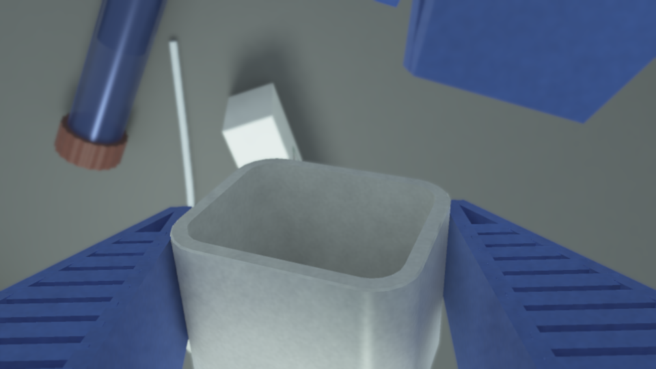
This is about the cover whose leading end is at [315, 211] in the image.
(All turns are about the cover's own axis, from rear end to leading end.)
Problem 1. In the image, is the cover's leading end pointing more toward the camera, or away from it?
Toward
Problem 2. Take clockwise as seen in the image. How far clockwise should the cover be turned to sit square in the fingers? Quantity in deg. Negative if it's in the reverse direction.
-22
